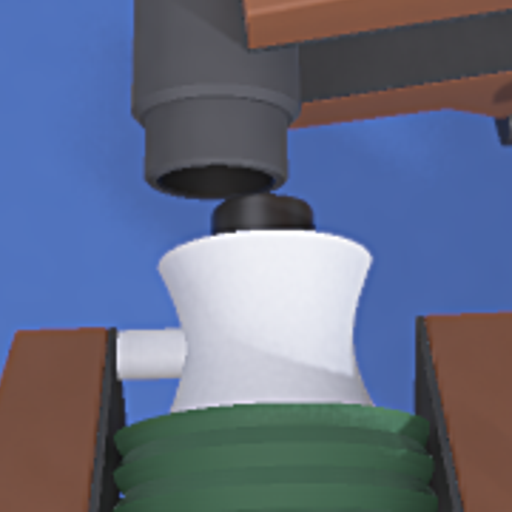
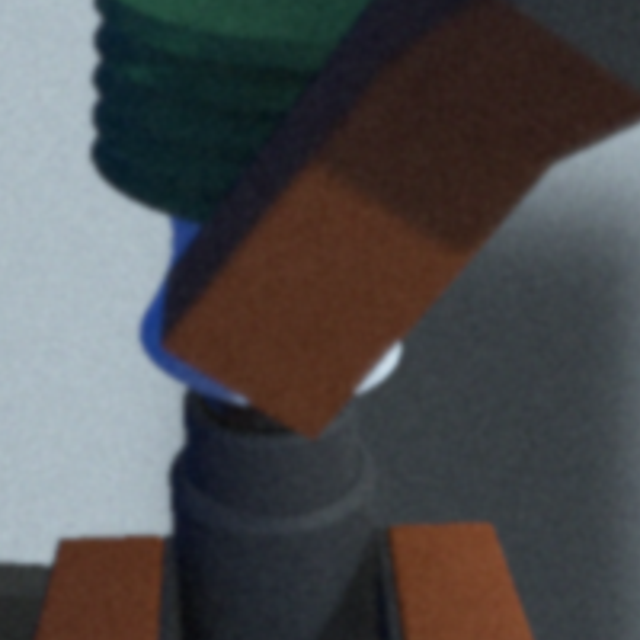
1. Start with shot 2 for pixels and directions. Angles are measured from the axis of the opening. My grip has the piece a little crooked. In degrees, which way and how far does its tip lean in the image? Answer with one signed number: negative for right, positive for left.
5°

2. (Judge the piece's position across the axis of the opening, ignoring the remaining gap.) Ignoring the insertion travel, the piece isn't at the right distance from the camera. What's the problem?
It's too close to the camera.
